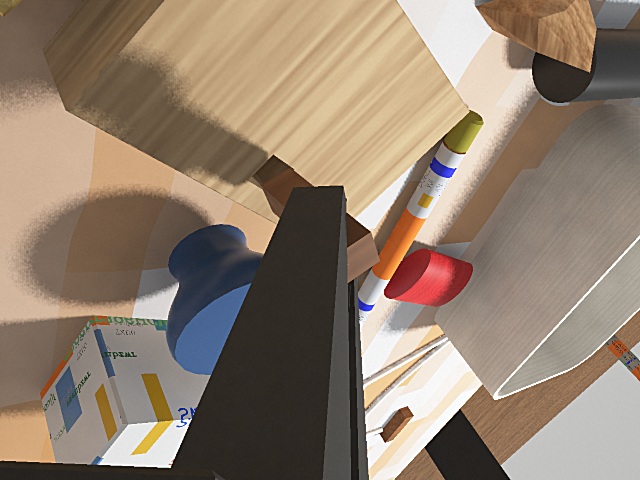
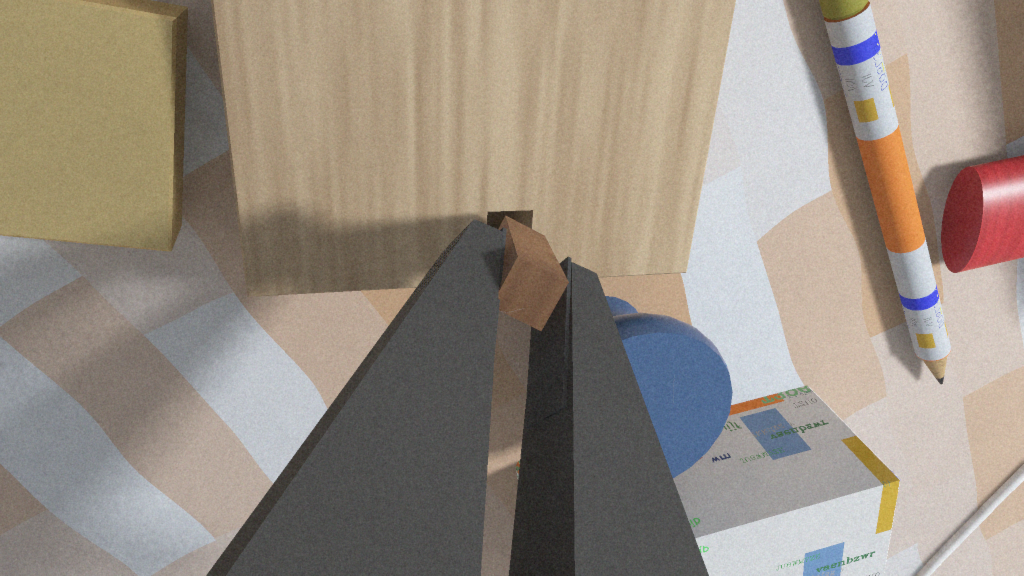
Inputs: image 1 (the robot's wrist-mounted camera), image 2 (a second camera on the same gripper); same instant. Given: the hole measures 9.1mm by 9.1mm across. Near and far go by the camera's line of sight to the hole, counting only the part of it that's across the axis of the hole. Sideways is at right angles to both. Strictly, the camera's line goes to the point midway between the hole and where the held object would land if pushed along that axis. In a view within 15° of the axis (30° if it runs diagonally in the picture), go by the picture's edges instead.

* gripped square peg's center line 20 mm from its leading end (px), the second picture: x=522, y=271
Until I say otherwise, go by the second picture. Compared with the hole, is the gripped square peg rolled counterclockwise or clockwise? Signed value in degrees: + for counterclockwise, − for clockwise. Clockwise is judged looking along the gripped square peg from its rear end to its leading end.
-26
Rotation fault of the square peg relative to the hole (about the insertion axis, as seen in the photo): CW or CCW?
CW
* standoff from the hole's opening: 5.9 mm
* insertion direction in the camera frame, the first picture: [-0.47, -0.68, 0.56]
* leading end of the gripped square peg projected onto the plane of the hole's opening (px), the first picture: x=270, y=174
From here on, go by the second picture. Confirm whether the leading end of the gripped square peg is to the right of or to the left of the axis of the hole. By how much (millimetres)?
0.2 mm left
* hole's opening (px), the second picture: x=509, y=232
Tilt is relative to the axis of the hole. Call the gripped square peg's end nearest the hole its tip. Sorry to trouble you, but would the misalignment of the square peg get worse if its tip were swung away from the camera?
Yes
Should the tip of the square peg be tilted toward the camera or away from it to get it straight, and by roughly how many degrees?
Toward the camera, 15°
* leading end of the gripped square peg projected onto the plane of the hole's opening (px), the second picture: x=507, y=232
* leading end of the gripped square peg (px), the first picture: x=281, y=189
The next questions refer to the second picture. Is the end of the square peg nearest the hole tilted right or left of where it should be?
right
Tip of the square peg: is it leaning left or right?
Right.
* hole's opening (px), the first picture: x=271, y=174
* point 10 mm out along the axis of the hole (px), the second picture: x=521, y=254
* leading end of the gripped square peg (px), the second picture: x=514, y=245
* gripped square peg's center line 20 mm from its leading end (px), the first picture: x=323, y=227
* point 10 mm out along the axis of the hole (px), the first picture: x=289, y=200
